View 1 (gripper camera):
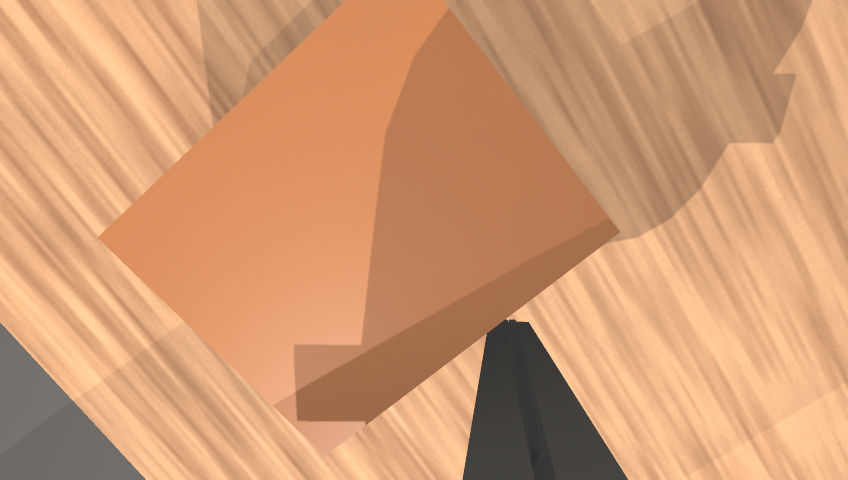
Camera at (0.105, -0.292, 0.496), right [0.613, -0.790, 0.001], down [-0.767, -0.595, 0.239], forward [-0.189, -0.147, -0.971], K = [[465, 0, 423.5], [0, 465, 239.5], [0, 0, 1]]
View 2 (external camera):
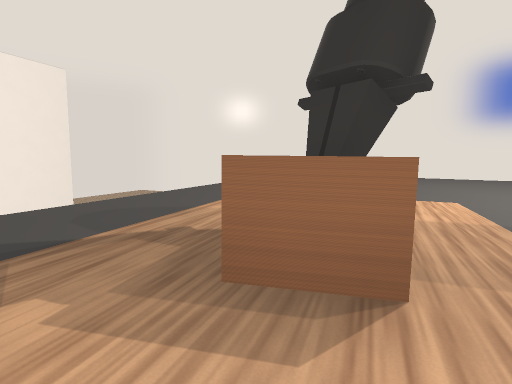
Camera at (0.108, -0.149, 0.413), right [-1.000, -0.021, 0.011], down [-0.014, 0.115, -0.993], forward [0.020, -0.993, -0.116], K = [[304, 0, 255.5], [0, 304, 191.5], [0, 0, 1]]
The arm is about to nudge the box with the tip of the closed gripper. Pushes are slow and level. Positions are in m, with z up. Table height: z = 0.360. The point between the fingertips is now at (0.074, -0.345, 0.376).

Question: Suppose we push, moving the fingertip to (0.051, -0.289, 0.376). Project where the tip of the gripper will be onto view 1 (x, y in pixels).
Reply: (291, 278)

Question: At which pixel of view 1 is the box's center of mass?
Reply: (373, 209)

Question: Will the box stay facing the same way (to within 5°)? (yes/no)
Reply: no
